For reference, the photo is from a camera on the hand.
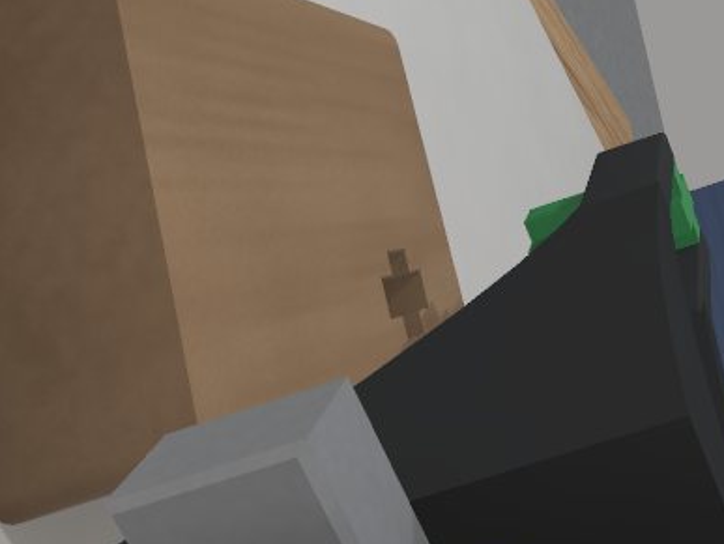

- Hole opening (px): x=407, y=293
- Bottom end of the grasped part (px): x=540, y=249
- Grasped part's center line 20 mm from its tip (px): x=634, y=218
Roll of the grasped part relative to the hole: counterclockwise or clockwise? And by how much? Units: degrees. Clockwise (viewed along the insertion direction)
23 degrees counterclockwise
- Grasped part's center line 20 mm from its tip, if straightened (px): x=634, y=218
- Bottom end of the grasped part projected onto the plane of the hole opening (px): x=438, y=282
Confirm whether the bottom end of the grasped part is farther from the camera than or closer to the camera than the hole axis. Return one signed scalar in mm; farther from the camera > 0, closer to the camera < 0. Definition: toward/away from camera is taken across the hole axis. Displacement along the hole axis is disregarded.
13.9
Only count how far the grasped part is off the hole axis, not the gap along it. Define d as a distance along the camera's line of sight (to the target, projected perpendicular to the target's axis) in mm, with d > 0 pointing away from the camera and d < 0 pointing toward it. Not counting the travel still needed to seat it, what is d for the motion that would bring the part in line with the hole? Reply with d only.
-13.9
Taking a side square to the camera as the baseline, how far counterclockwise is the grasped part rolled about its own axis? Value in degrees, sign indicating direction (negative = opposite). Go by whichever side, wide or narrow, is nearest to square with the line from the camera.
22
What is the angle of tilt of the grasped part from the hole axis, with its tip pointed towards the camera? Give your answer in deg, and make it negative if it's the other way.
0
